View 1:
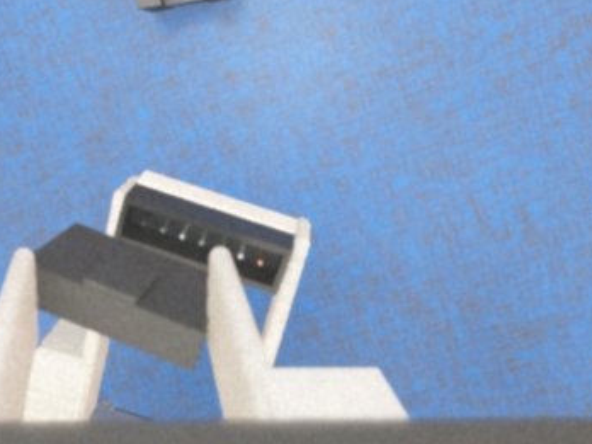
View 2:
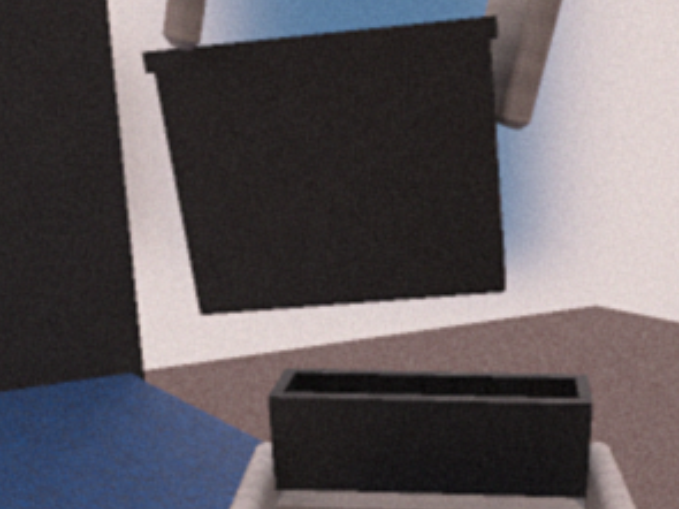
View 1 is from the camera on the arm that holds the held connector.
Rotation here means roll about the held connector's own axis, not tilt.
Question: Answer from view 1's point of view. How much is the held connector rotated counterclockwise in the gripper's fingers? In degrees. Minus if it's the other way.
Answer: -15.8
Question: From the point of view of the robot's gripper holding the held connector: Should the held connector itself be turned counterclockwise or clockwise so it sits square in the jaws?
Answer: Counterclockwise
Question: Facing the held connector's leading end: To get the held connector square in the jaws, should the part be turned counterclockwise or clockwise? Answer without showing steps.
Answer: Clockwise
